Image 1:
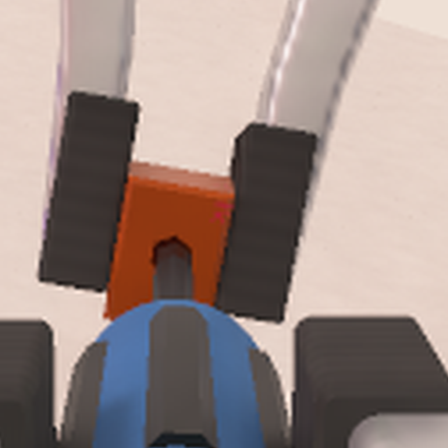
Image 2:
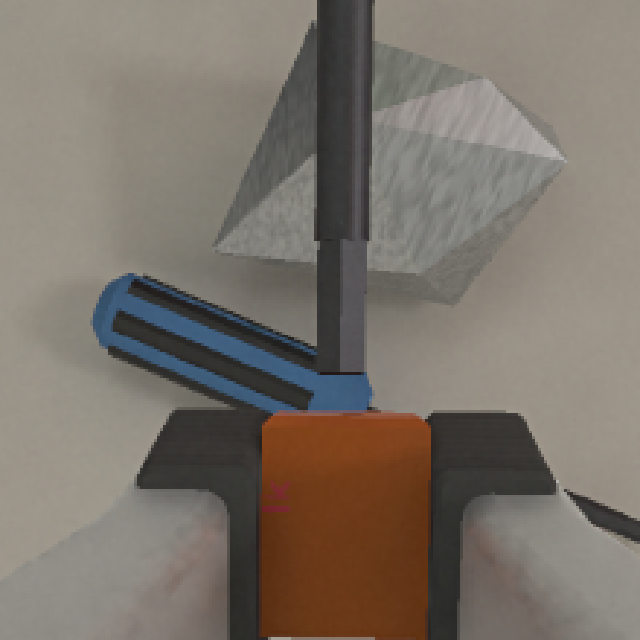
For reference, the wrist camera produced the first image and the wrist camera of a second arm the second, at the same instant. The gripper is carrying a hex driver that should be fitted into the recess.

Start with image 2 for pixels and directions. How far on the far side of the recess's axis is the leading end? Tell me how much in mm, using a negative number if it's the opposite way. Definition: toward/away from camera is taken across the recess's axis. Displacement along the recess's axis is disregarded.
0

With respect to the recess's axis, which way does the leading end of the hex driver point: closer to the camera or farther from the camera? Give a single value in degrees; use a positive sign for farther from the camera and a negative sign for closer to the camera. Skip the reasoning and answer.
0
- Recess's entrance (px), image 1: (171, 256)
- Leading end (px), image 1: (173, 260)
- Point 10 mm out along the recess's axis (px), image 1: (171, 271)
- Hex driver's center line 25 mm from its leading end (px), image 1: (173, 301)
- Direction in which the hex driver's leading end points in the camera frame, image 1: [0.04, -0.30, 0.95]
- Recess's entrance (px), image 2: (342, 414)
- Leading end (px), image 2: (340, 375)
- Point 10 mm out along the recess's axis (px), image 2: (344, 280)
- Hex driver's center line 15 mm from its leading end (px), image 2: (343, 173)
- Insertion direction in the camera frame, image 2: [-0.01, 0.99, 0.12]
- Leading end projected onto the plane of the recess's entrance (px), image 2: (339, 414)
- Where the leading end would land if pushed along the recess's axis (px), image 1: (173, 256)
